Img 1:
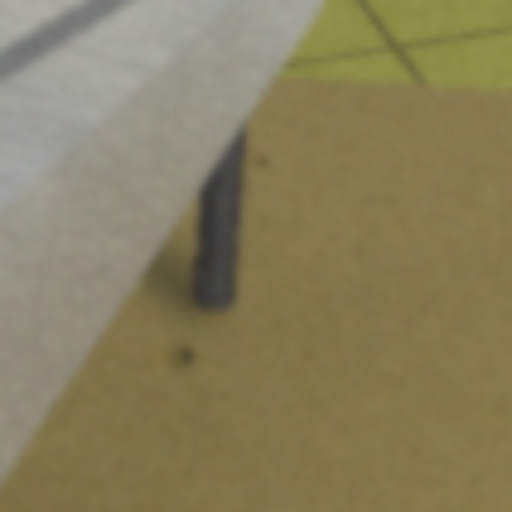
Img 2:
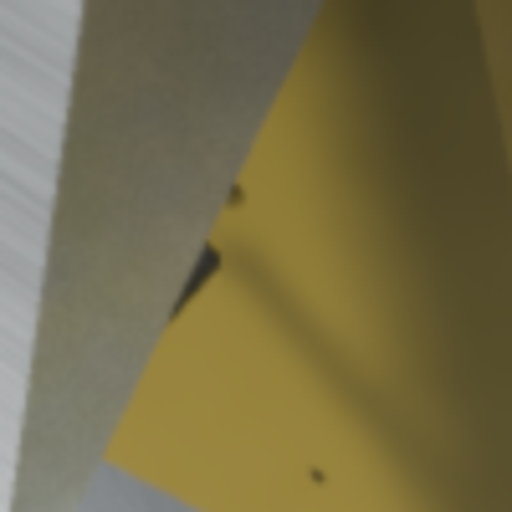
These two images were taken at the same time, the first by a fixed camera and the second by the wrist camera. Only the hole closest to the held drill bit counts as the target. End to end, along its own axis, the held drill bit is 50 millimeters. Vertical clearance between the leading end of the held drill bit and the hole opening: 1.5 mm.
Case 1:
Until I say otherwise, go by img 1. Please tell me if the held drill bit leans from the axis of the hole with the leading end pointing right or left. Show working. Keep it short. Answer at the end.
Leading end at (213,305)
10 mm back along its center line: (221,180)
If it were straight, that would be at (207,187)
The difference has a component of 14.6 px right
At about 13.53 px/mm, that's 14.6 / 13.53 = 1.1 mm
Its tail end leans asin(1.1 / 10) = 6° that way, so its leading end points left
Answer: left
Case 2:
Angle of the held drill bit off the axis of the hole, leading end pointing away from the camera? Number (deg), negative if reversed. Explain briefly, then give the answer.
If it were straight, the held drill bit would be seen about 60° from end-on
It's seen about 68° from end-on
Its tail end leans 68 - 60 = 8° away from the camera, so its leading end points towards the camera
Answer: -8
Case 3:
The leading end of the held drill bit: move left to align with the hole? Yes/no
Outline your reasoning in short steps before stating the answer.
Leading end at (213,305), hole at (168,357)
Gap along the axis ≈ 1.5 mm
Pushed straight in, it lands at (214,322)
Its miss has a component of 47.3 px right
Scale that way ≈ 13.43 px/mm
Offset = 47.3 / 13.43 = 3.5 mm
Answer: yes
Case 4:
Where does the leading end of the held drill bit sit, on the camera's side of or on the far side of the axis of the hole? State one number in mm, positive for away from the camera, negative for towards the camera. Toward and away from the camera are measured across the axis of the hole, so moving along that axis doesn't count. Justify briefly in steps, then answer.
Img 1: leading end at (213,305), hole at (168,357)
Img 2: leading end at (206,248), hole at (224,190)
Let g be the gap along the axis, d the offset away from img 1's camera, and s the offset to the right in img 1
s ≈ 3.5 mm
In img 1 it looks 3.7 mm out along the axis: 0.86 g + 0.51 d = 3.7
In img 2 it looks 2.1 mm across the axis (right is positive): 0.85 d - 0.52 s = 2.1
Solving: g = 1.6 mm, d = 4.6 mm
Answer: 4.6
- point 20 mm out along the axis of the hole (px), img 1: (154,116)
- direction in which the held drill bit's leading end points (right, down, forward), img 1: [-0.08, 0.95, 0.29]
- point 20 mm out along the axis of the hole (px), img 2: (30,375)
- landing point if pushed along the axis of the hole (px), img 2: (219,235)
